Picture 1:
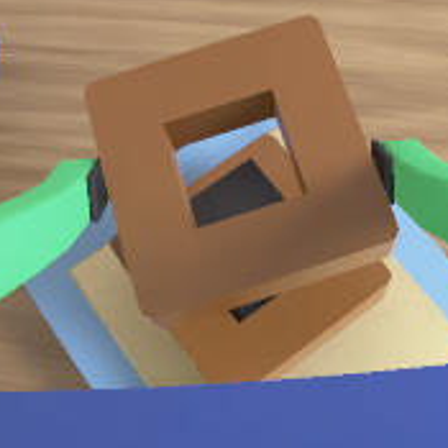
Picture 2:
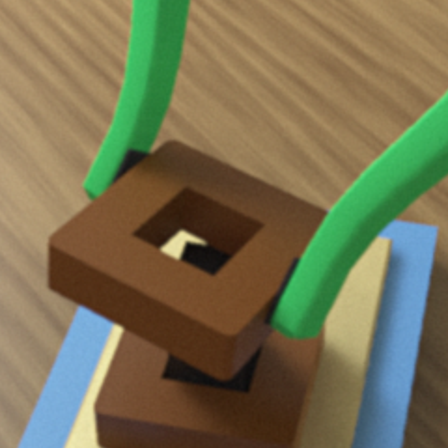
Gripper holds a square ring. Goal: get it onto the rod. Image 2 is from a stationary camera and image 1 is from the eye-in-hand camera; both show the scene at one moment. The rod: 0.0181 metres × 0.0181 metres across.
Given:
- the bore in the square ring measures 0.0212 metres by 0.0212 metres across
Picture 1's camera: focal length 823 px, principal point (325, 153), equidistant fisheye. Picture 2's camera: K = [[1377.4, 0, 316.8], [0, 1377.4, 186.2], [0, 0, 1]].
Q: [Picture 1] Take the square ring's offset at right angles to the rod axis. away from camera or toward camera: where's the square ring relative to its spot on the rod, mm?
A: away from camera, 6 mm

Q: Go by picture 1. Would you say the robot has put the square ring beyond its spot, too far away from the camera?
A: Yes

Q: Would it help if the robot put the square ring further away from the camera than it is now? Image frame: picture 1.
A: No

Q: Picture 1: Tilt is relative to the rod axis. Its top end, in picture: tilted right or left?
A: left

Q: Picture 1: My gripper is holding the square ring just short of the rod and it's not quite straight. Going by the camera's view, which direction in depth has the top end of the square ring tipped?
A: Toward the camera

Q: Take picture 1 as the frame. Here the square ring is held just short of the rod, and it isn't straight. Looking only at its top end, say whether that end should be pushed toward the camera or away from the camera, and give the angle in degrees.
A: Away from the camera, 5°

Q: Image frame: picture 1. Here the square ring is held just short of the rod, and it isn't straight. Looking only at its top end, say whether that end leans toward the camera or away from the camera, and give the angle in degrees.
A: Toward the camera, 5°

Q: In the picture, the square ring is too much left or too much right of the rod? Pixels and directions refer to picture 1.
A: Too much right

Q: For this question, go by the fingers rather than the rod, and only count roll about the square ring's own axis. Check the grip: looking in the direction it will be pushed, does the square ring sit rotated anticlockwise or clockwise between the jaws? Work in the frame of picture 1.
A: It sits rotated anticlockwise between the jaws.

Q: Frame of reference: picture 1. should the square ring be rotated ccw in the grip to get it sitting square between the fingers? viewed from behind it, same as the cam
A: no

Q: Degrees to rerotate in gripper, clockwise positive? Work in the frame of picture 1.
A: +14°

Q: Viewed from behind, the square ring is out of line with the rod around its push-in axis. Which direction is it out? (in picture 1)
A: Clockwise

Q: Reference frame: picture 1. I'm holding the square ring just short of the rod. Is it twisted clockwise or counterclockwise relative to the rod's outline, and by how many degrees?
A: Clockwise, 20 degrees.
